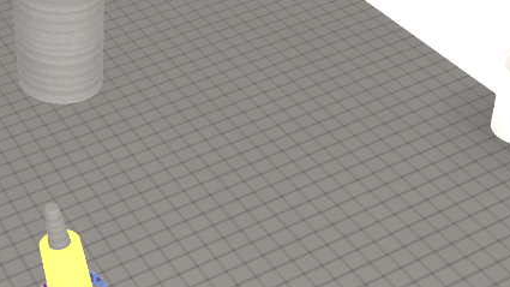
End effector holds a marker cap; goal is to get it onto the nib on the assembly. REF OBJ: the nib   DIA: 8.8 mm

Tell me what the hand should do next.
Tilt the marker cap's tail end 8° left and 7° away from the camera, pivoting on its leading end. Move the marker cap 6 mm left and 4 mm away from the camera. Then slide it straight on.
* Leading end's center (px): (60, 80)
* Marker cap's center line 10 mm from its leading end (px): (59, 22)
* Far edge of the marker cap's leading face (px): (55, 56)
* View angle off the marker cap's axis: 56°
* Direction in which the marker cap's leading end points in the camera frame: [-0.10, 0.63, 0.77]

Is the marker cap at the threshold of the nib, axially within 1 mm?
No
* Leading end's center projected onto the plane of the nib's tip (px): (88, 213)
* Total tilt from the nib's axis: 11°
